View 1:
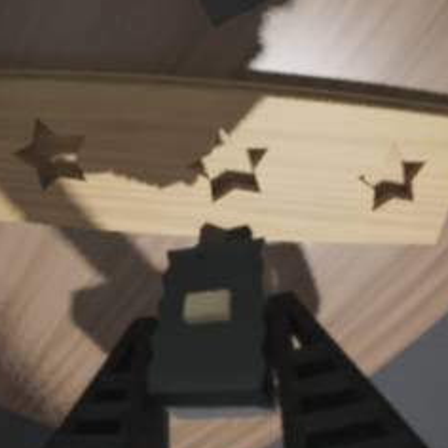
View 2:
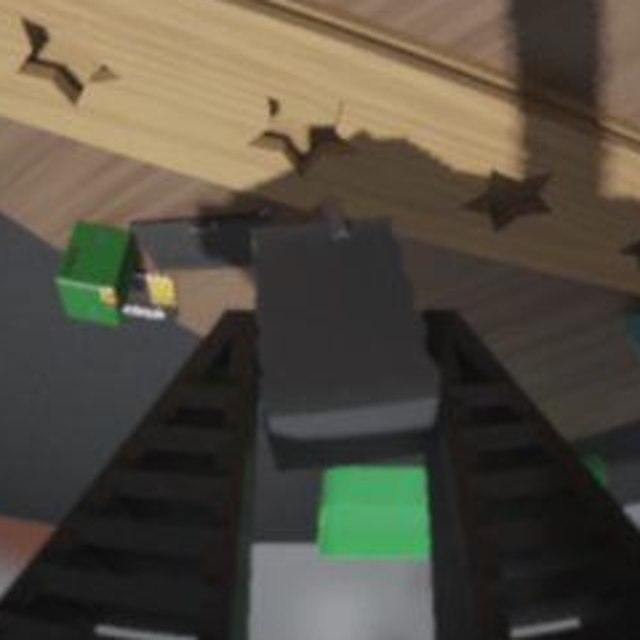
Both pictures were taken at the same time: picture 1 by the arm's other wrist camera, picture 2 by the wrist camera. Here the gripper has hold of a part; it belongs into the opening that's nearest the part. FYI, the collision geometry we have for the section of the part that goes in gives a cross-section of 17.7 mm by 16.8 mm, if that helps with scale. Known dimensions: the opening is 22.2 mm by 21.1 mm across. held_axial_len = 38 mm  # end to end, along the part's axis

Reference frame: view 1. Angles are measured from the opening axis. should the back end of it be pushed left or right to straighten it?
right
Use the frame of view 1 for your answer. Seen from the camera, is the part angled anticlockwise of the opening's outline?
Yes
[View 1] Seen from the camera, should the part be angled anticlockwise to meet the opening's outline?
No
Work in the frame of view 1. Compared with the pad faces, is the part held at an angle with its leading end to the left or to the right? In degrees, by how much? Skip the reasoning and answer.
Right, 6.2°
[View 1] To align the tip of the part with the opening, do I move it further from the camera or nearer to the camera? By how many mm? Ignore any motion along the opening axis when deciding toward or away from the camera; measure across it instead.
Nearer, 4.3 mm
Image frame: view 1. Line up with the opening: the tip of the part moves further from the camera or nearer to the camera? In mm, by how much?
Nearer, 4.3 mm
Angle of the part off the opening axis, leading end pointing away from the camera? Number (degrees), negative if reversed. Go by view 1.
-11.4
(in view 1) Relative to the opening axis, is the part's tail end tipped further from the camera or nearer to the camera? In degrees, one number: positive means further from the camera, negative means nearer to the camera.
11.4
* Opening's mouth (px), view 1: (230, 168)
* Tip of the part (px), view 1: (225, 241)
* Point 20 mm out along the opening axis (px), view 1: (236, 211)
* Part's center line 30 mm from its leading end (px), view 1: (217, 367)
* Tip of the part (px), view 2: (317, 228)
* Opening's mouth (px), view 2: (303, 136)
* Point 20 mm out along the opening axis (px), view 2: (296, 219)
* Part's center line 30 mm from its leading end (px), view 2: (344, 387)
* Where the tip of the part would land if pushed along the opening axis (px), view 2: (323, 122)
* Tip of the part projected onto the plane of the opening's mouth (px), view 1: (219, 184)
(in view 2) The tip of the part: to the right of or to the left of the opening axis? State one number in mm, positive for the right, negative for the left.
3.6
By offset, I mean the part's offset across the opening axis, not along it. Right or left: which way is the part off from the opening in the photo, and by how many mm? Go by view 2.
Right, 3.6 mm
